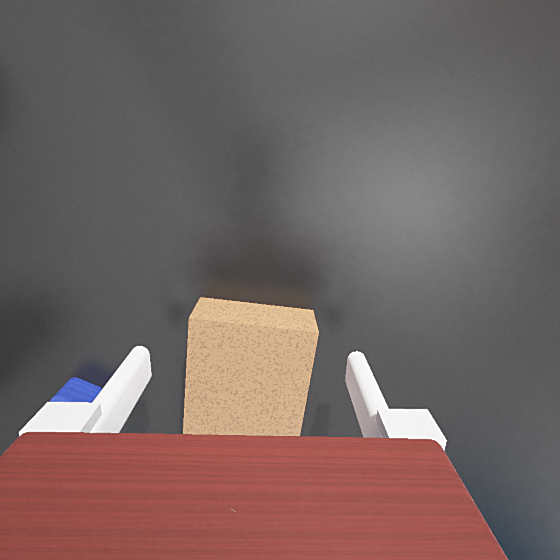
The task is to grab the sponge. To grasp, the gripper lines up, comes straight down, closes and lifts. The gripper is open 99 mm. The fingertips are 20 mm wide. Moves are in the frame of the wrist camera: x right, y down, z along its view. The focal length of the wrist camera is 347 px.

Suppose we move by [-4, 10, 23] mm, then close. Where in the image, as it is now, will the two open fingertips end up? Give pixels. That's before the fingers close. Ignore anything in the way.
[157, 371] and [331, 375]

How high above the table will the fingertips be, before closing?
13 mm

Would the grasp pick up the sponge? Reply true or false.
true

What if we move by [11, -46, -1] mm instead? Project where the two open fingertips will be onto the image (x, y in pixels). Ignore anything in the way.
[171, 272] and [368, 278]
